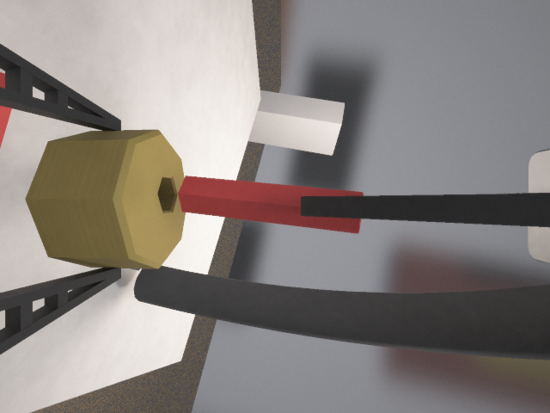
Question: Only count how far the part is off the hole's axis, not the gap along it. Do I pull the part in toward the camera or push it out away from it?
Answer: Push it out away from the camera, 7.6 mm.
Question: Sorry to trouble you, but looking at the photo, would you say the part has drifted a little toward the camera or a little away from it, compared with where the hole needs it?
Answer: toward
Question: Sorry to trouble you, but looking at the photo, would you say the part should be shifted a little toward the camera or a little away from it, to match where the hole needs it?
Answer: away
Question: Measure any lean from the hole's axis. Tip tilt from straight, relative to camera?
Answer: 8° away from the camera.
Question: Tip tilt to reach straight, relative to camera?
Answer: 8° toward the camera.
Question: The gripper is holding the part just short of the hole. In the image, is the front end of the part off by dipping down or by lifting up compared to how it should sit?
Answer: up
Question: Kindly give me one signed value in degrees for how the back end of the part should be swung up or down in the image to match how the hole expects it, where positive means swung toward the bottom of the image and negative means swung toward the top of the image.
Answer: -6°
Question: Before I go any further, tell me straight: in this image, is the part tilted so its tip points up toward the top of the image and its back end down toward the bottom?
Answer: Yes
